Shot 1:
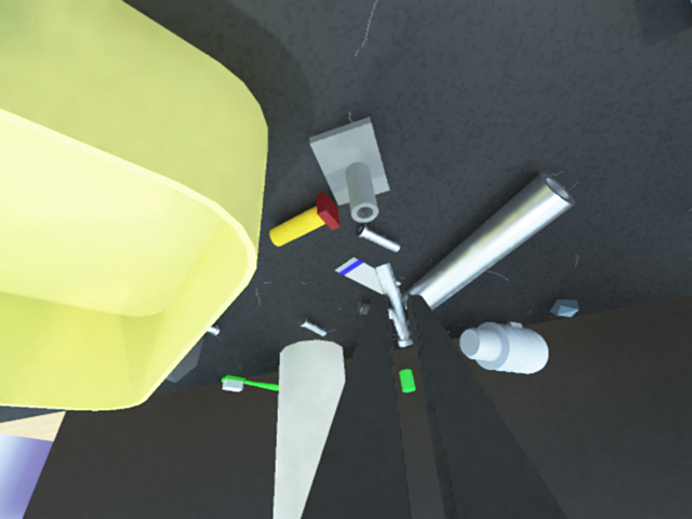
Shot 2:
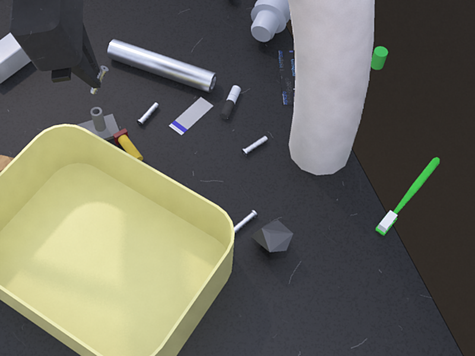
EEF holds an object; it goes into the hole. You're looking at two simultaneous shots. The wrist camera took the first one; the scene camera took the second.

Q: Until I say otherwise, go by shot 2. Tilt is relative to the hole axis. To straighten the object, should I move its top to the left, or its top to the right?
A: Top to the left
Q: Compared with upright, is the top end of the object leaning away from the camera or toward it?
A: away
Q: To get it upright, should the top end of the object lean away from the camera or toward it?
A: toward
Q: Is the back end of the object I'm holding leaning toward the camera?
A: No.
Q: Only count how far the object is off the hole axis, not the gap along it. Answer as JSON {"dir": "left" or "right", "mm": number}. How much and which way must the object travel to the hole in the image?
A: {"dir": "left", "mm": 2}
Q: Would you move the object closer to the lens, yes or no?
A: Yes
